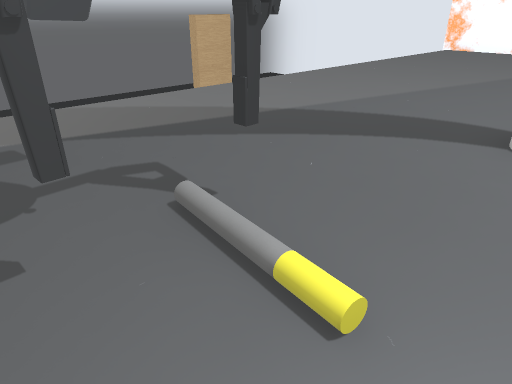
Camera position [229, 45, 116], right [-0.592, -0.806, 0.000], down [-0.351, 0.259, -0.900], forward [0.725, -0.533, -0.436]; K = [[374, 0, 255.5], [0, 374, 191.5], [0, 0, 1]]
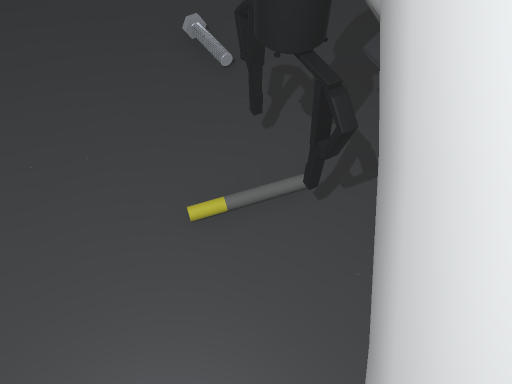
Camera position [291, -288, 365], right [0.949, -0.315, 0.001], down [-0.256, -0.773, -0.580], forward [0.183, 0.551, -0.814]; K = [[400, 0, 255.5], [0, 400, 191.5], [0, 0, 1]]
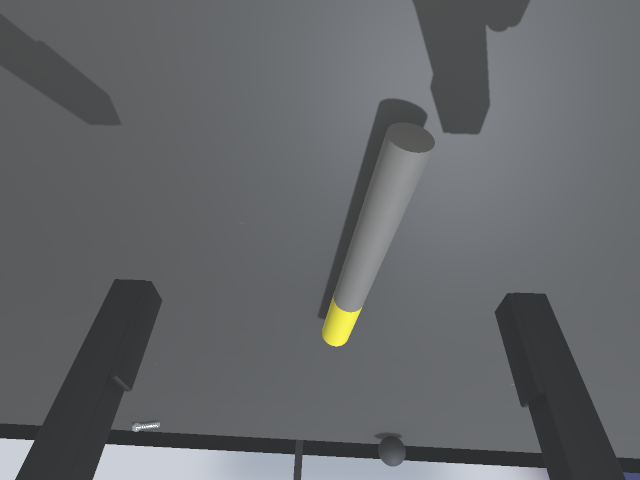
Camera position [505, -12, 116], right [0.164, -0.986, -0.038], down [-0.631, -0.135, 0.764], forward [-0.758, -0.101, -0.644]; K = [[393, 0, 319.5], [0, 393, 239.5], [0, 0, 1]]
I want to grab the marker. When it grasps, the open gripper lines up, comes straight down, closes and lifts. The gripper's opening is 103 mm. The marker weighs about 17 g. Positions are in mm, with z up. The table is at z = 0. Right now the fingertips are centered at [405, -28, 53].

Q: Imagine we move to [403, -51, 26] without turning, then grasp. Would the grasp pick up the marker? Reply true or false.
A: false

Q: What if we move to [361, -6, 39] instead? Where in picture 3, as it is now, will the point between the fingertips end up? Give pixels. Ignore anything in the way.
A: [255, 318]

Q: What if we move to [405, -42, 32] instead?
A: [369, 248]

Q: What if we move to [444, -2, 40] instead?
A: [249, 154]

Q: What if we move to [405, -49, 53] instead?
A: [394, 304]

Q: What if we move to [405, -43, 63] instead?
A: [377, 331]

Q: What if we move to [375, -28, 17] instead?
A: [316, 261]

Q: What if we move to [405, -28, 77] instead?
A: [324, 376]

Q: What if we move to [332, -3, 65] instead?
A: [236, 405]
